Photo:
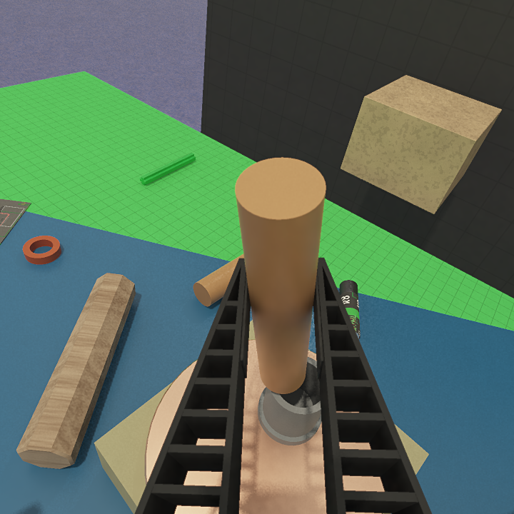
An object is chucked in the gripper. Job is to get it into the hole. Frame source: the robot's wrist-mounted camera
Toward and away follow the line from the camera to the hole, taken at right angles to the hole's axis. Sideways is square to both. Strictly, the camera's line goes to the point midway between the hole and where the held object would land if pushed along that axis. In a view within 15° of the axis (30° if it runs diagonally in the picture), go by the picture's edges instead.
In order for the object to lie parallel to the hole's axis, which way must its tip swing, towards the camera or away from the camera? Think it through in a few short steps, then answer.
Tip at (282, 371)
50 mm back along its center line: (281, 311)
If it were straight, that would be at (304, 299)
The difference has a component of 17.7 px towards the camera
At about 2.41 px/mm, that's 17.7 / 2.41 = 7.3 mm
Its tail end leans asin(7.3 / 50) = 8° that way, so its tip points away from the camera
Answer: towards
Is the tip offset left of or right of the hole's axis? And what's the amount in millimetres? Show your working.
Tip at (282, 371), hole at (300, 382)
Gap along the axis ≈ 3.9 mm
Pushed straight in, it lands at (281, 375)
Its miss has a component of 20.5 px left
Scale that way ≈ 2.37 px/mm
Offset = 20.5 / 2.37 = 8.6 mm
Answer: 8.6 mm left
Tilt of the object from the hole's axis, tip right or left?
right
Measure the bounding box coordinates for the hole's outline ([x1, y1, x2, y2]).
[275, 360, 325, 407]
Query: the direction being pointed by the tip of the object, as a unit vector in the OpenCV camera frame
[0.06, 0.61, 0.79]
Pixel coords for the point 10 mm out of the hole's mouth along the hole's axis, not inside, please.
(304, 371)
